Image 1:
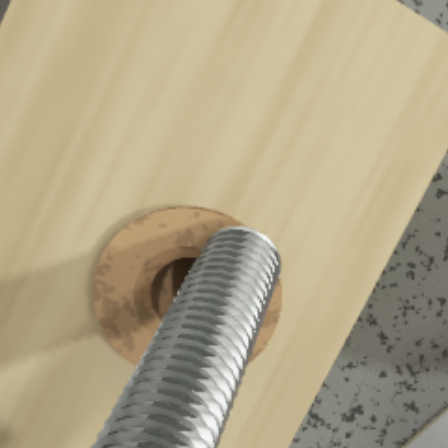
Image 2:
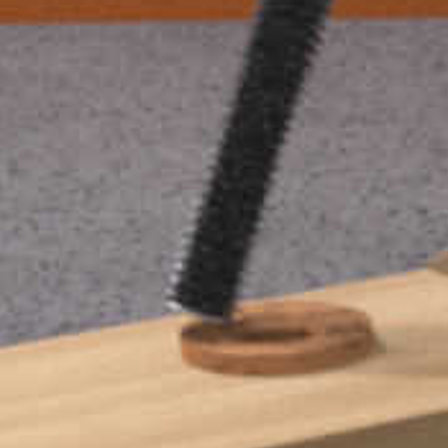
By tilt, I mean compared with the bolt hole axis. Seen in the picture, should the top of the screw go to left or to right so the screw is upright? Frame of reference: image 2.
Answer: left
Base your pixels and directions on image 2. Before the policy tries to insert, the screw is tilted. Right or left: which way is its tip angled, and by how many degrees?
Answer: Left, 21 degrees
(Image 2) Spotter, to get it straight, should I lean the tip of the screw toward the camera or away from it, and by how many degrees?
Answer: Away from the camera, 12°
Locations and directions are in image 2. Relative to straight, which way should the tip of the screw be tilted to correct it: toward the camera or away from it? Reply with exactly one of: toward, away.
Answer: away
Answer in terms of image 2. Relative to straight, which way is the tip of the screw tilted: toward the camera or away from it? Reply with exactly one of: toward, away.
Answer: toward
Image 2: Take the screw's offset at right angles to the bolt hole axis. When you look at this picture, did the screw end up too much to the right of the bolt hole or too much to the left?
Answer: left
